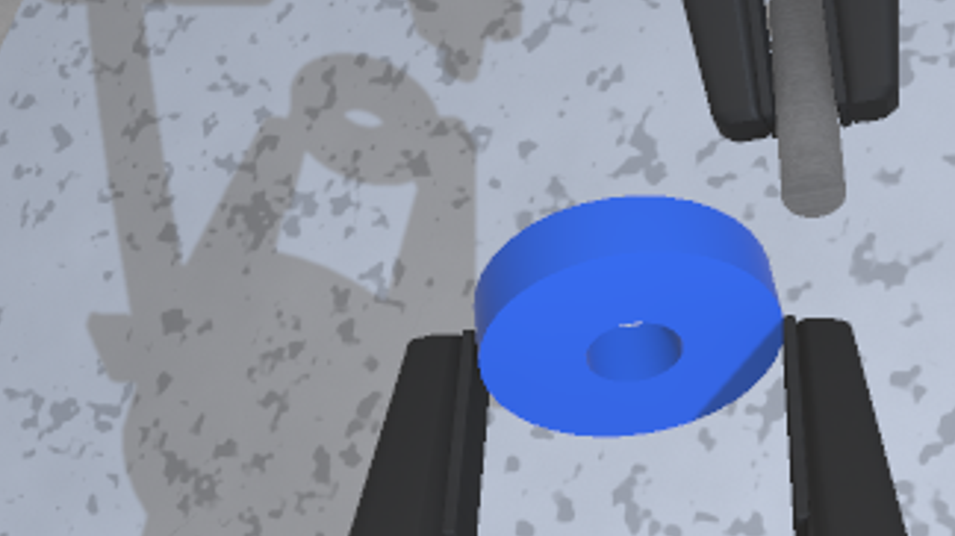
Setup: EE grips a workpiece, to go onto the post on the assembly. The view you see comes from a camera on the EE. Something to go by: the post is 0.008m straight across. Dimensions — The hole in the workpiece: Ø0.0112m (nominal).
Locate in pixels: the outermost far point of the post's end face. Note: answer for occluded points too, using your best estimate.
(812,217)
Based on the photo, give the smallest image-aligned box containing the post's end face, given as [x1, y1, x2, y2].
[781, 172, 846, 217]
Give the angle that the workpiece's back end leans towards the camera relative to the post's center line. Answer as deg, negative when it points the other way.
-1
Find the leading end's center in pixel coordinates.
(625,297)
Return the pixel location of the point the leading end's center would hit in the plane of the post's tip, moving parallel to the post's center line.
(627,212)
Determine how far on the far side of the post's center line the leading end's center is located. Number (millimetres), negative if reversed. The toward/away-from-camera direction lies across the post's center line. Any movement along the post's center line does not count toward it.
2.2
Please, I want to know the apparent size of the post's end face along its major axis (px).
65 px
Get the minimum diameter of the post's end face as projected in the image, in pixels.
45 px
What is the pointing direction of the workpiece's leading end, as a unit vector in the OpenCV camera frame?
[-0.19, -0.83, 0.52]
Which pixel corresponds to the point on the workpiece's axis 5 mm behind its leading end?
(631,331)
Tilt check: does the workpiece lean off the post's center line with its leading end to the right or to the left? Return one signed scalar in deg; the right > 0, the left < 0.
-9
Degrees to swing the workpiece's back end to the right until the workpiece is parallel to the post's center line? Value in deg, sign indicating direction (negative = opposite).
-9
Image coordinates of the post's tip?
(813,195)
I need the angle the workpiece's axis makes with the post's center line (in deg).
9 deg
